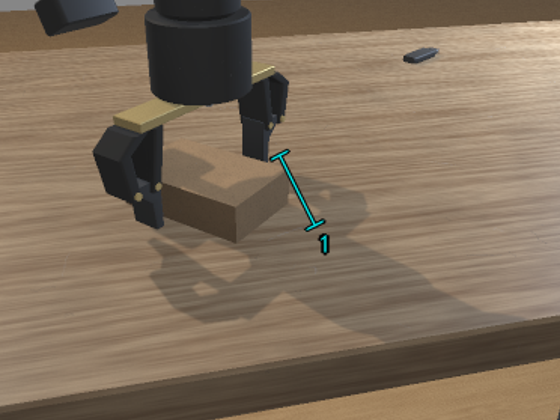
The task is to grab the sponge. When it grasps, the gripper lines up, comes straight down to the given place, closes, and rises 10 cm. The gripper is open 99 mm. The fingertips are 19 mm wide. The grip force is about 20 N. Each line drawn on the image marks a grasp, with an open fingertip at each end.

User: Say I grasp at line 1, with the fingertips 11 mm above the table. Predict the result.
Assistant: It slips out as the fingers close.
